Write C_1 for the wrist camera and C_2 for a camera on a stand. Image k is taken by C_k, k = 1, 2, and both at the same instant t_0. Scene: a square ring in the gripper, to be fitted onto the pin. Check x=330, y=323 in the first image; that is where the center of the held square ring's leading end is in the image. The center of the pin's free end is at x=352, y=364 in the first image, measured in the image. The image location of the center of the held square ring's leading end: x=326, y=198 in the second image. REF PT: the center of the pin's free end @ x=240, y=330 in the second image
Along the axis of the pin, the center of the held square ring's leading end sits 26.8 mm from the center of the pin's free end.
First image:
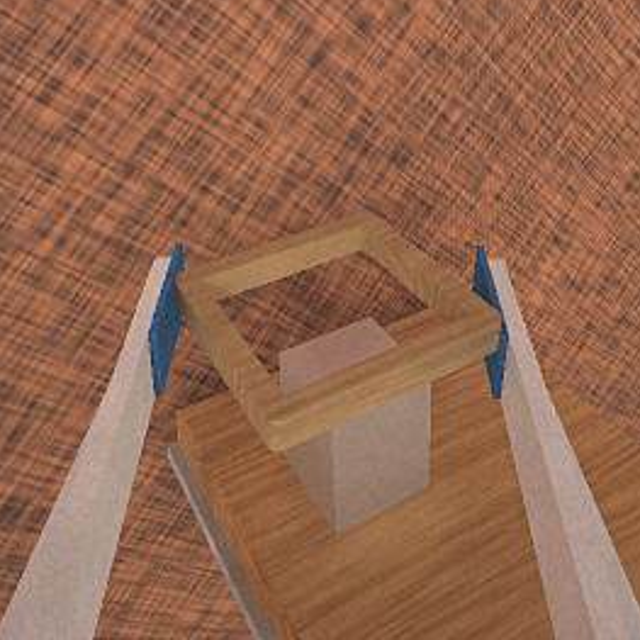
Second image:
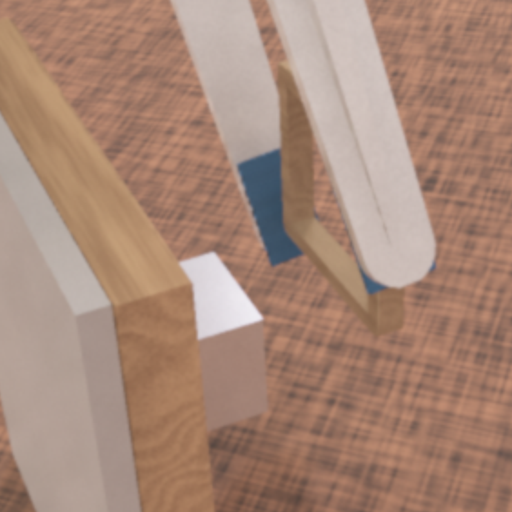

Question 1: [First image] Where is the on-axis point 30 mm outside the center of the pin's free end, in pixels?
x=348, y=246
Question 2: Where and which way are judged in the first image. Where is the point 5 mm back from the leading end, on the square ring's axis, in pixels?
x=329, y=300
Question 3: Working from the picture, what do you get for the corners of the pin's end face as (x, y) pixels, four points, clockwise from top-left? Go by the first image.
x=278, y=353, x=370, y=316, x=430, y=376, x=331, y=422
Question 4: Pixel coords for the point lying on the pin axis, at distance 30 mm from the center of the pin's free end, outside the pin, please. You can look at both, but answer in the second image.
x=370, y=289
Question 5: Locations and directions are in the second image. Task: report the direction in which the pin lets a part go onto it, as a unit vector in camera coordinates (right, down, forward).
[-0.94, 0.28, -0.22]
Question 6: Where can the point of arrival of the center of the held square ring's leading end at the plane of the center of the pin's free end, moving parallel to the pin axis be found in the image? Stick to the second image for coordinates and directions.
x=210, y=232
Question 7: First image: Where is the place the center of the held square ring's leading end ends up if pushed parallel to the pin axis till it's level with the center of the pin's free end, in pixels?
x=335, y=438
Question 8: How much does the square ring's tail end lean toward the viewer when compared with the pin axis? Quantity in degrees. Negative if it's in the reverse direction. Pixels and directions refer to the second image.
0
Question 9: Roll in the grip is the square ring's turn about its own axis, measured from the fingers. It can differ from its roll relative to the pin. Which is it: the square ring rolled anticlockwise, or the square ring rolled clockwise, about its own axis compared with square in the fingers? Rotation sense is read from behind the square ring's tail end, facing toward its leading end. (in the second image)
anticlockwise
